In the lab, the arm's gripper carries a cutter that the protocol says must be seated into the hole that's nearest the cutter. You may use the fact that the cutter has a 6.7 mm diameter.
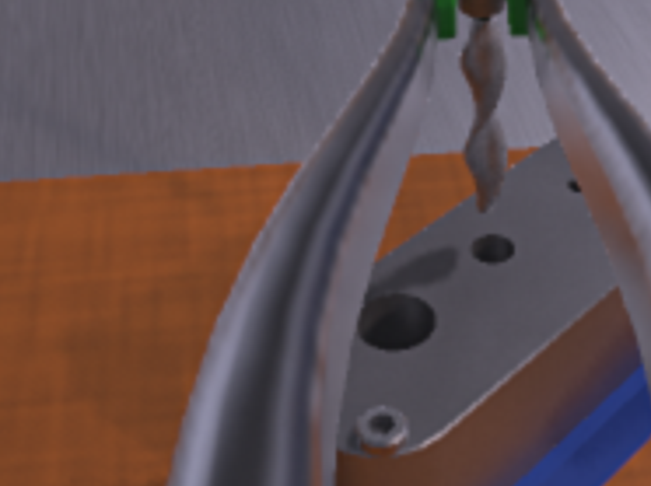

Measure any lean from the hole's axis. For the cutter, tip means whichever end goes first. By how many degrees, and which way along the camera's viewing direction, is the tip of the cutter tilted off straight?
5° away from the camera
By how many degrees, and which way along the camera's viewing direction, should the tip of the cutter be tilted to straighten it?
5° toward the camera
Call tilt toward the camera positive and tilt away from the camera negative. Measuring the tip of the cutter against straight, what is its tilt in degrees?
-5°
